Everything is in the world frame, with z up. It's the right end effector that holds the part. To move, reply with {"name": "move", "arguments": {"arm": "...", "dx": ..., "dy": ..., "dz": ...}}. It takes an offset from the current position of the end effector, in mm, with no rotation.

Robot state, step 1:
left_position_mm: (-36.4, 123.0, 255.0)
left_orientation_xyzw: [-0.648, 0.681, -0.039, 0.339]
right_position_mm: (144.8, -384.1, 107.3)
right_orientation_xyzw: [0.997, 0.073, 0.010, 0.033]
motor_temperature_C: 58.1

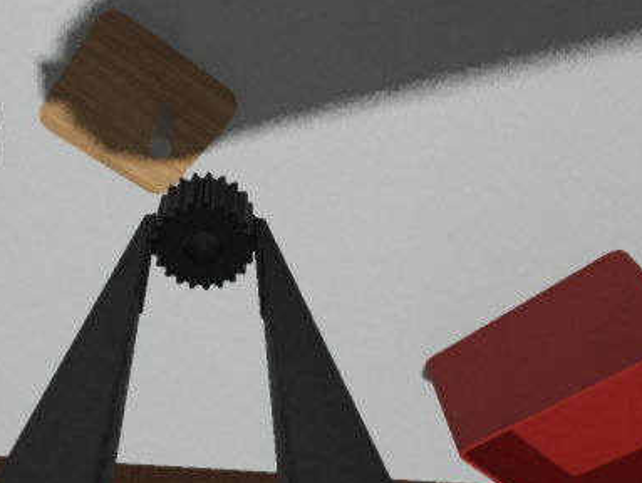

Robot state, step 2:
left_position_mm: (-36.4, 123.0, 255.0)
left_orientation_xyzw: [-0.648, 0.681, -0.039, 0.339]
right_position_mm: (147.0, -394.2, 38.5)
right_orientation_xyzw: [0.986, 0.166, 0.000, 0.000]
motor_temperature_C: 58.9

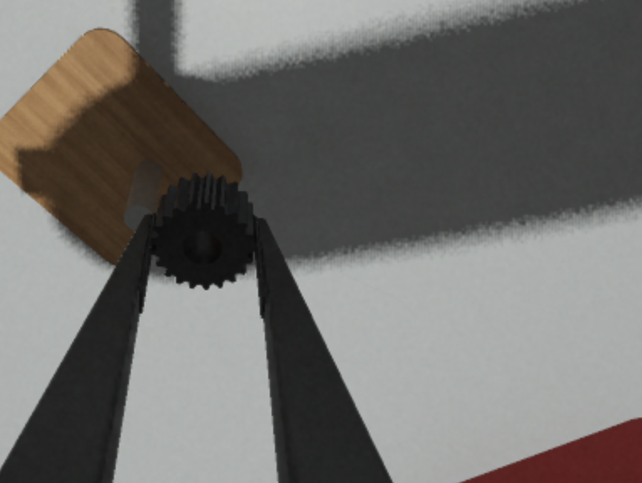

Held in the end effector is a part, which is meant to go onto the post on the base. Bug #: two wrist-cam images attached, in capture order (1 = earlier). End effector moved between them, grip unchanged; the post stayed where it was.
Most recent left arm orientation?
[-0.648, 0.681, -0.039, 0.339]
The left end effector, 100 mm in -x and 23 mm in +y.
{"name": "move", "arguments": {"arm": "left", "dx": -100.0, "dy": 23.0, "dz": 0.0}}
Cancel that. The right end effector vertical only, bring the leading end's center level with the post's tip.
{"name": "move", "arguments": {"arm": "right", "dx": 0.0, "dy": 0.0, "dz": -8.6}}
